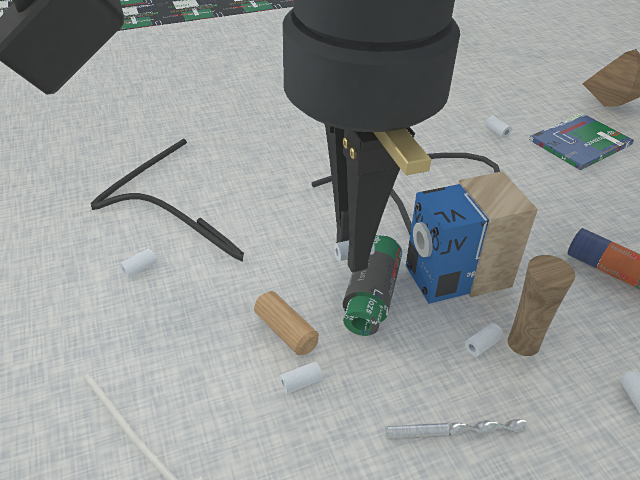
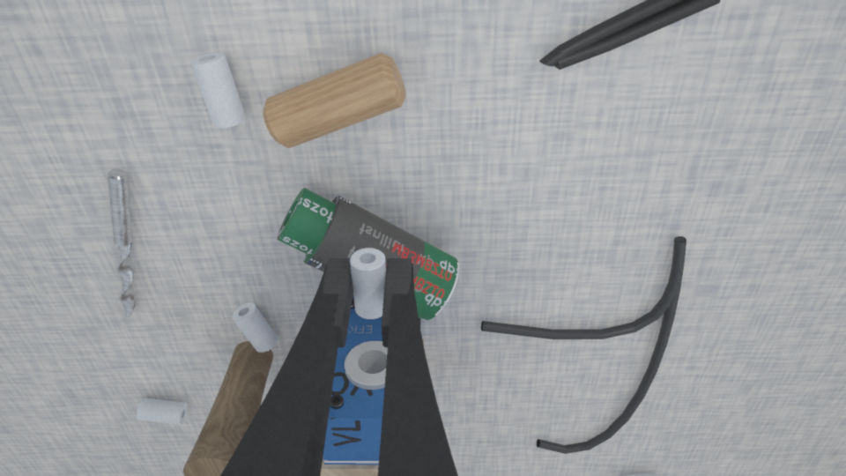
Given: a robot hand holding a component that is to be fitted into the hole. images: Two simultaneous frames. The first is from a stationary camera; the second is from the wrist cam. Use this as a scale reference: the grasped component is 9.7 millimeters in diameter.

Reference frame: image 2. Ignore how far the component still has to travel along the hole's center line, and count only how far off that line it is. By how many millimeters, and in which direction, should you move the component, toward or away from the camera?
3.6 mm away from the camera
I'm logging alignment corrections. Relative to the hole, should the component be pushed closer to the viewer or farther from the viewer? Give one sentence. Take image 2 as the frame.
It should be pushed farther from the viewer.
